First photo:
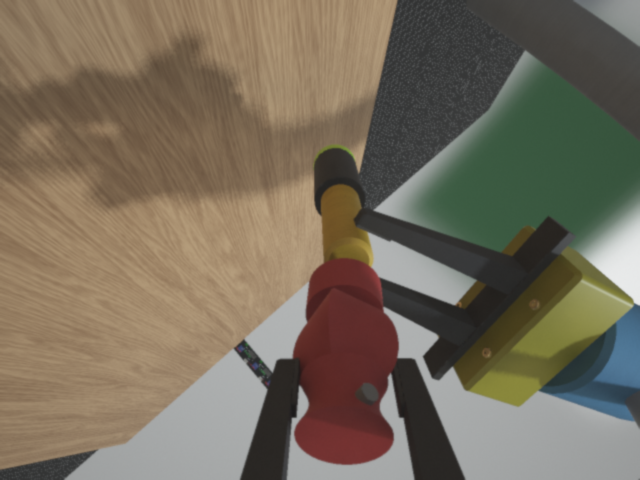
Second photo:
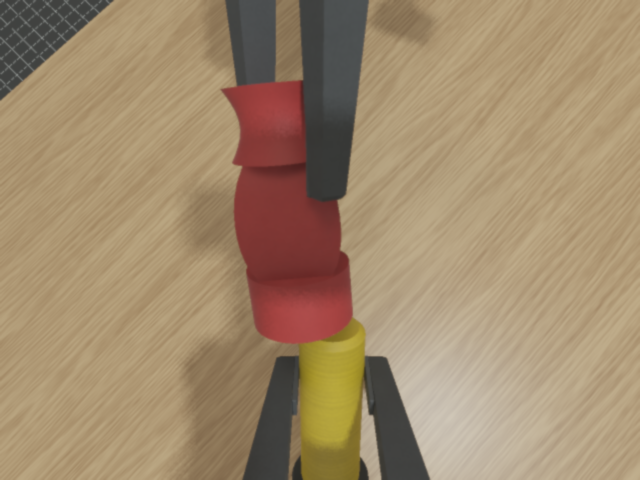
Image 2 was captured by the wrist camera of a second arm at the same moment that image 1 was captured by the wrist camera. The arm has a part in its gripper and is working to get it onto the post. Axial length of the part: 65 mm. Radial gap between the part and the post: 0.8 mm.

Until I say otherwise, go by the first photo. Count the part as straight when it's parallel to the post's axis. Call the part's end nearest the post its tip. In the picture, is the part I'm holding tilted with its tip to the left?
No
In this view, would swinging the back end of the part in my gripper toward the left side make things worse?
Yes
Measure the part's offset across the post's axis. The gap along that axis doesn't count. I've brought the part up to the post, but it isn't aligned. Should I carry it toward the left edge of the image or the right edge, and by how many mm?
The right edge, 3.1 mm
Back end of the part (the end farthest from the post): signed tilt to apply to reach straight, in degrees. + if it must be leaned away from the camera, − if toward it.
-3°
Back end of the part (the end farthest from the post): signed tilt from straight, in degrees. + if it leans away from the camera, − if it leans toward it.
3°
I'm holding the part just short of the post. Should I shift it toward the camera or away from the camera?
I should shift it toward the camera.
